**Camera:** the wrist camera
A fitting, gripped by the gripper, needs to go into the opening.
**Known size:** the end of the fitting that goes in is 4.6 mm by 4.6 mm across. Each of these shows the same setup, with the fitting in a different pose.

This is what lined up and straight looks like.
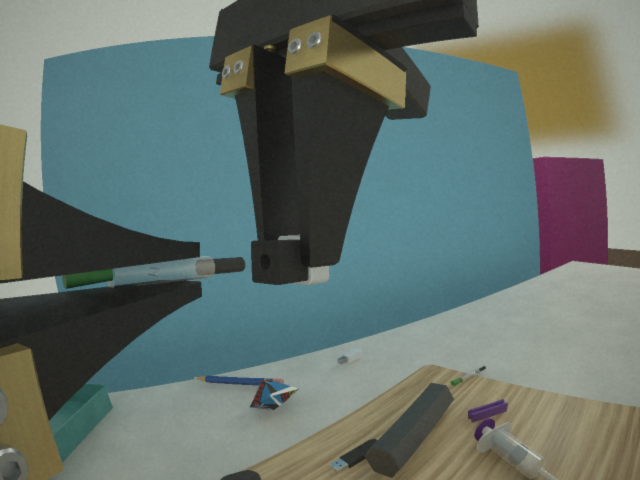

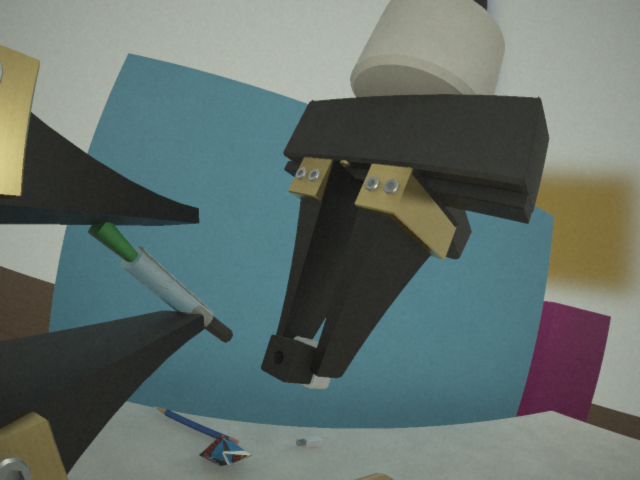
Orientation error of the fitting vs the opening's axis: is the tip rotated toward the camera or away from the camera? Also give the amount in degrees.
9.2° away
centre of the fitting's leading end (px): x=227, y=336
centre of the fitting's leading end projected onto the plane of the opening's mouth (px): x=279, y=347

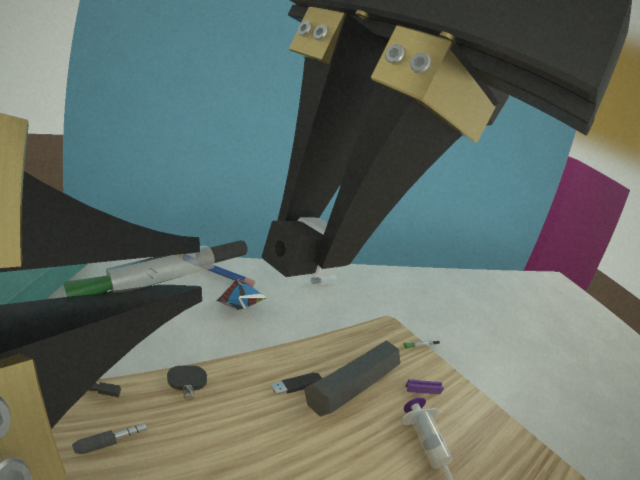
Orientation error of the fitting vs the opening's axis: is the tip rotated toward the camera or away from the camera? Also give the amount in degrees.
7.2° toward
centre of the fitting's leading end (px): x=243, y=247
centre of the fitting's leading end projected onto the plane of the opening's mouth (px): x=275, y=245

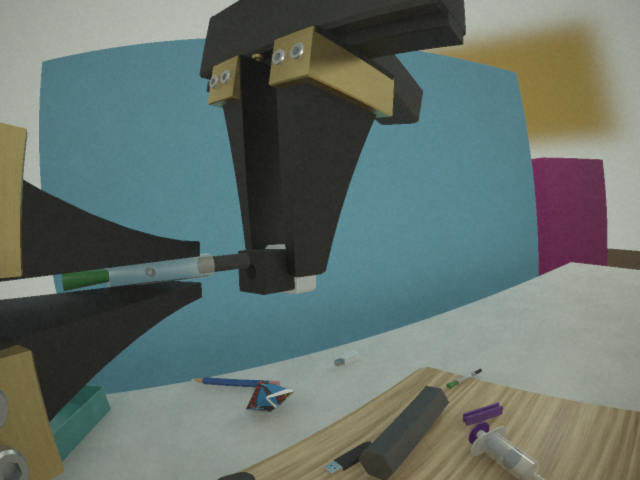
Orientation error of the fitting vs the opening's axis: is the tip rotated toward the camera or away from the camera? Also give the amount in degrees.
10.0° toward
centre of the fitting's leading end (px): x=246, y=260
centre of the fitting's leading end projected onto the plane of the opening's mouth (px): x=265, y=258

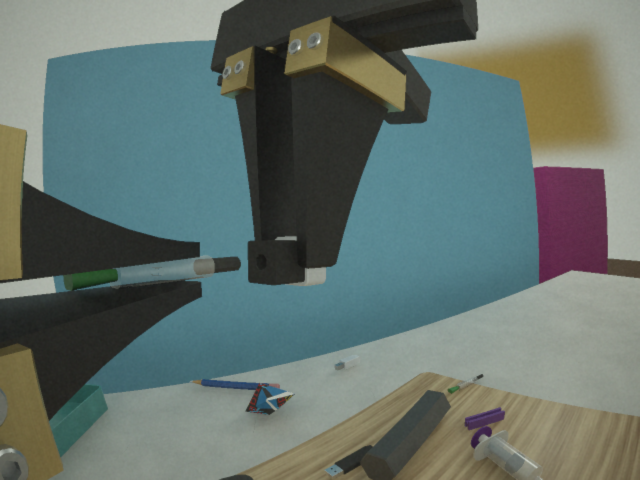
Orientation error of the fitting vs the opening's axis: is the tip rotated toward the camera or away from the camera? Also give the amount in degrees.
7.0° away
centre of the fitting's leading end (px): x=236, y=263
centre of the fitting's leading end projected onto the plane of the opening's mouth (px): x=256, y=262

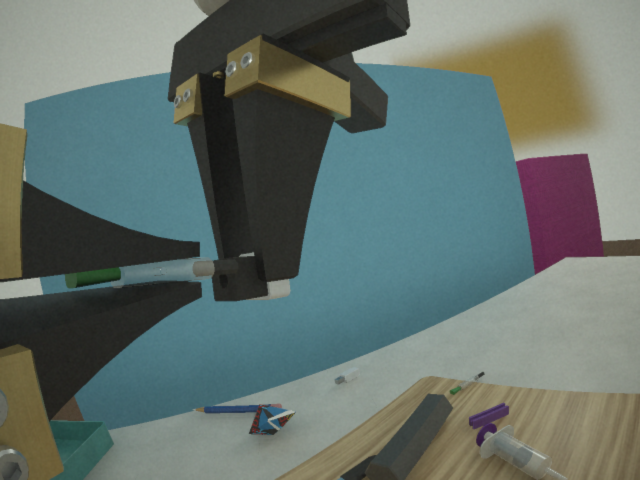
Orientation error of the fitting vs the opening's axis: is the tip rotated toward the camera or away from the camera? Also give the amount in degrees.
10.1° away
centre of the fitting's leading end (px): x=233, y=266
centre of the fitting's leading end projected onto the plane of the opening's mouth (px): x=234, y=266

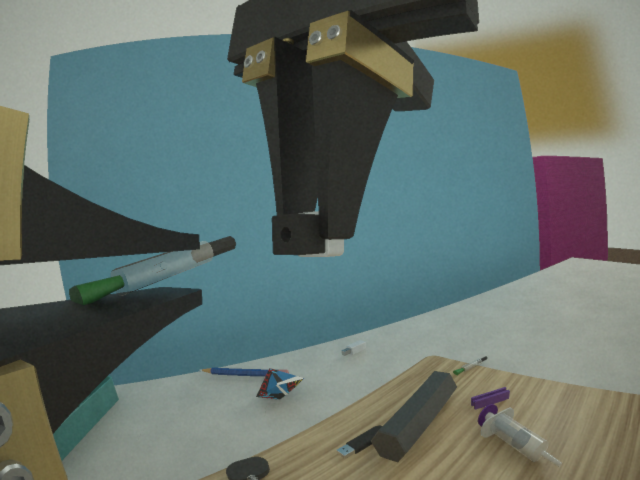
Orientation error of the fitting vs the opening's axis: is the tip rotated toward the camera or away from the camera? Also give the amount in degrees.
12.0° away
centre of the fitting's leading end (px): x=231, y=242
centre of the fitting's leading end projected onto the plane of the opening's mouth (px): x=280, y=241

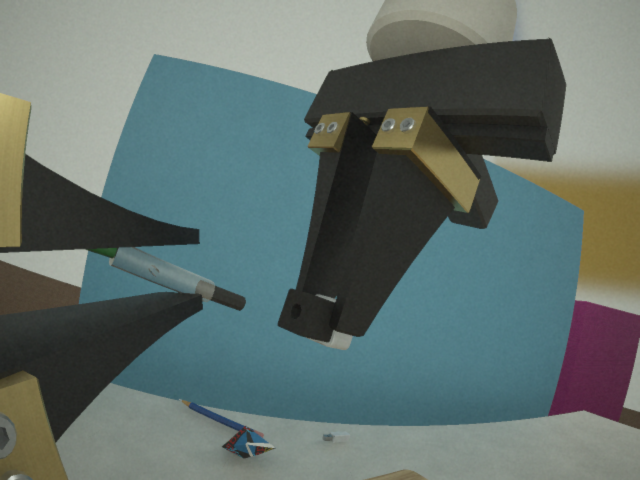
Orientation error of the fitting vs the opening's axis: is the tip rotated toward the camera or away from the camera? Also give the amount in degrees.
1.1° toward
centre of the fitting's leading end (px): x=241, y=303
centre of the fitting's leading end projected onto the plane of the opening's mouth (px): x=291, y=318
